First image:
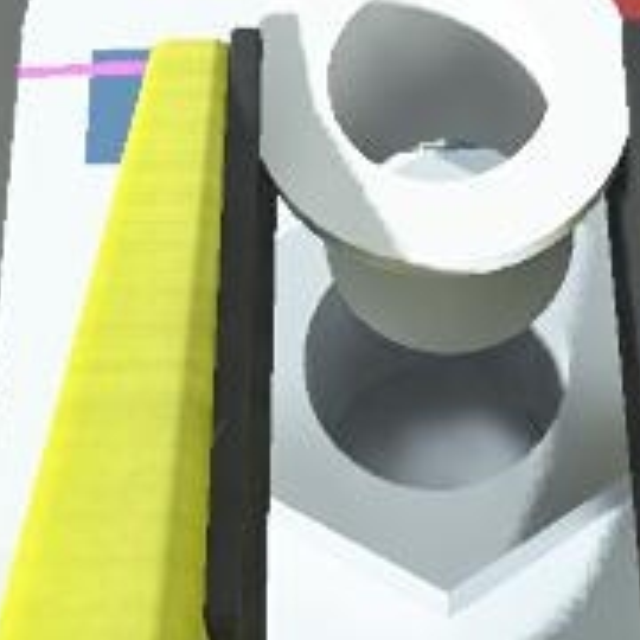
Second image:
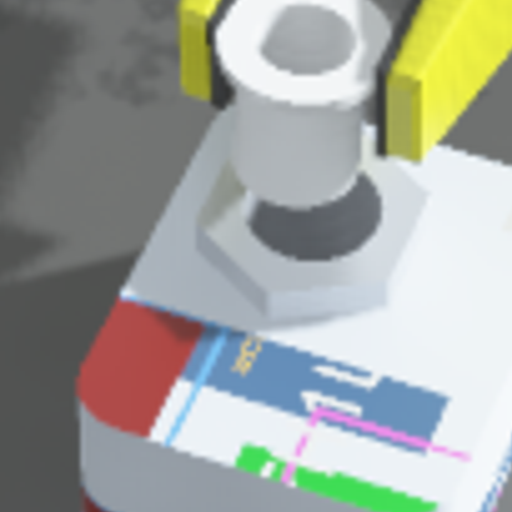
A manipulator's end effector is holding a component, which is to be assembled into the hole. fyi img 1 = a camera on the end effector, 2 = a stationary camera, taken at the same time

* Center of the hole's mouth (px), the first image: (435, 357)
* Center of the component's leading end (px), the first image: (448, 230)
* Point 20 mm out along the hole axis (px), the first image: (431, 229)
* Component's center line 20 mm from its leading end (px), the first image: (440, 94)
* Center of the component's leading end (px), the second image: (296, 160)
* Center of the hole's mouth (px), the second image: (313, 207)
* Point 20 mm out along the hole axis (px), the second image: (315, 107)
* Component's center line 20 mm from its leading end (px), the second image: (304, 52)
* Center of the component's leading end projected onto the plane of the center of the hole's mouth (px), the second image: (295, 223)
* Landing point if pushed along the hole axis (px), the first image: (450, 310)
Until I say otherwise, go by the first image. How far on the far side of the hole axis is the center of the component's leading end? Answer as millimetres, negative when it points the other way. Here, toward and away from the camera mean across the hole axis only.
+3
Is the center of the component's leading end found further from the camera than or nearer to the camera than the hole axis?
Further
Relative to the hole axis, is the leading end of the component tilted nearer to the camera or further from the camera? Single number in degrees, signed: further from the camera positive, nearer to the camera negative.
+3
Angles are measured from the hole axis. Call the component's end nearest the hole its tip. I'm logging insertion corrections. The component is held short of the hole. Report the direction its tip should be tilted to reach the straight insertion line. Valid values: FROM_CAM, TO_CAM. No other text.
TO_CAM
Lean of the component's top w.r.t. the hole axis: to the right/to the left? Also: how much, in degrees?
Left, 1°
